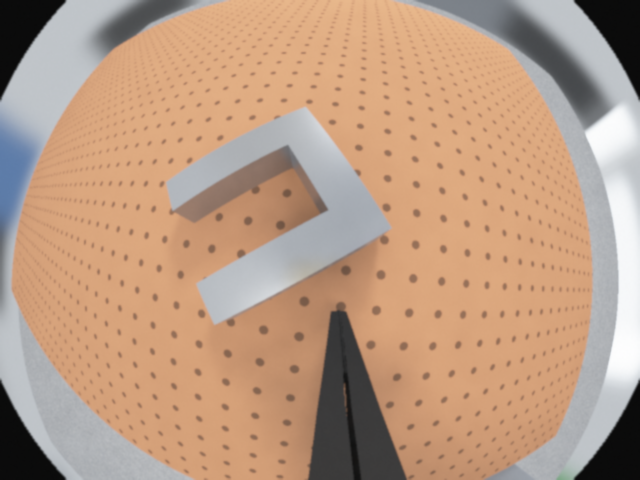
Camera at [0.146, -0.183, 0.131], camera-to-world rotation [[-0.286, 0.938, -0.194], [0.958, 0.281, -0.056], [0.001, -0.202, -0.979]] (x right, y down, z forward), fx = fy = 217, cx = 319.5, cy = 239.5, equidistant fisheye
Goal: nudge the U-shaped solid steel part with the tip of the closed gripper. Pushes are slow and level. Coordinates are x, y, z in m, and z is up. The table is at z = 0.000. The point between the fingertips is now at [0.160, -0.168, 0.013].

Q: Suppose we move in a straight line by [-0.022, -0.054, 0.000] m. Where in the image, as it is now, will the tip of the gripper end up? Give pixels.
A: [257, 248]

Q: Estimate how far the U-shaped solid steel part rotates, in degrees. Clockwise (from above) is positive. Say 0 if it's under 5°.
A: 19

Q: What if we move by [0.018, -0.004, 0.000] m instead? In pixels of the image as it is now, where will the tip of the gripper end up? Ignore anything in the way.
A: [322, 344]

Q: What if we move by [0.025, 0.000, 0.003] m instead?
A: [324, 358]

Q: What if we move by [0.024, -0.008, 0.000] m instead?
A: [311, 351]
